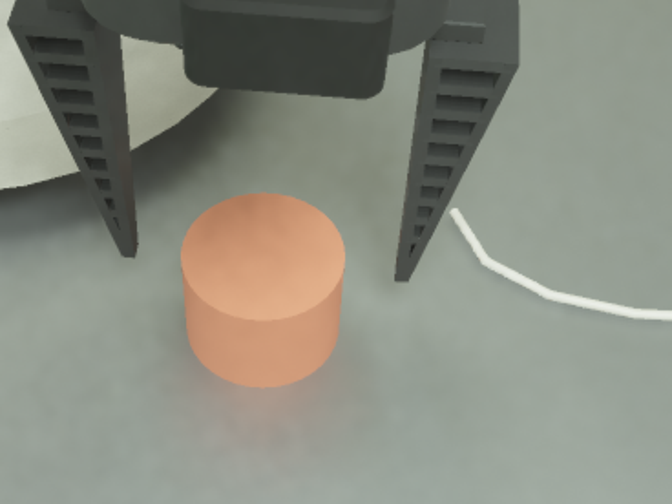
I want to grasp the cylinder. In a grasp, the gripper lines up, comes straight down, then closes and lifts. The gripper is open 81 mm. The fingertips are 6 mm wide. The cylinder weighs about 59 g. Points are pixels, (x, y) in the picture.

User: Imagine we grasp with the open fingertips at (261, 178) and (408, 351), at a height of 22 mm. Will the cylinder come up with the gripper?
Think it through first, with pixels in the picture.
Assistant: Way in: clear.
The fingers overlap it by 13 mm from their tips.
They meet a corner or a slope.
That's too steep for friction to hold.
Answer: No
